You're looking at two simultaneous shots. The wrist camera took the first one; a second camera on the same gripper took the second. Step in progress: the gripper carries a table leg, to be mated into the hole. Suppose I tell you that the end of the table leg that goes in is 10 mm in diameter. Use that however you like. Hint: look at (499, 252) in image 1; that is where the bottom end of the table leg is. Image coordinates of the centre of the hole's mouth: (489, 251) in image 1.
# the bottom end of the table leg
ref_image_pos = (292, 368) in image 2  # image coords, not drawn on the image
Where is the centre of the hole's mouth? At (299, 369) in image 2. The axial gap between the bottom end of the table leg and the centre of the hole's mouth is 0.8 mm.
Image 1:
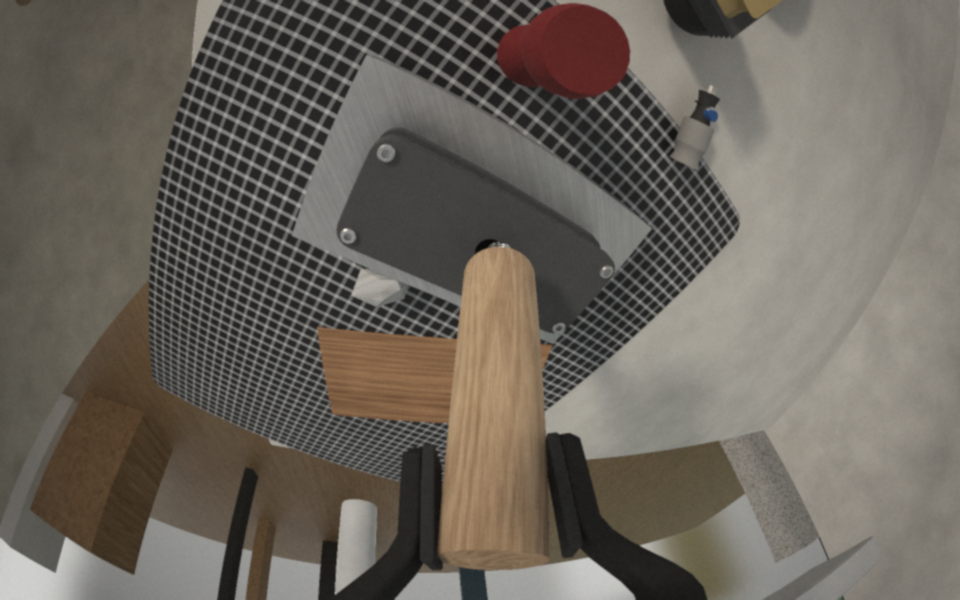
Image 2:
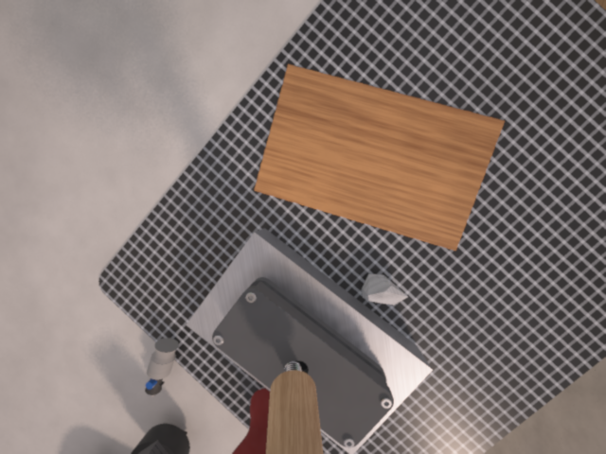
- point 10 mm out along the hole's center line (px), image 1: (492, 265)
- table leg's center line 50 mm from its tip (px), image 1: (498, 348)
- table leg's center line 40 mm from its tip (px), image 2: (294, 433)
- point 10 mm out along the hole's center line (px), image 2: (297, 381)
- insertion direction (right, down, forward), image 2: [0.09, -0.09, 0.99]
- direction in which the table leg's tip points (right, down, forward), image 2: [-0.06, -0.10, 0.99]
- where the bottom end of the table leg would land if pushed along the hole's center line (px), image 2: (292, 368)
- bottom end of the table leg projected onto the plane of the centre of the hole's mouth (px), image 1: (499, 251)
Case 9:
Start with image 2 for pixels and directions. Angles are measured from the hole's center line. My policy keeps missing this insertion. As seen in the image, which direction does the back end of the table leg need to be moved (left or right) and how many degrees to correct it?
Left, 9 degrees
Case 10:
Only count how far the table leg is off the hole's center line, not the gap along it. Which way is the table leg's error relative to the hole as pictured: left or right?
Left
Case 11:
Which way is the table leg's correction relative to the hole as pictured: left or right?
Right
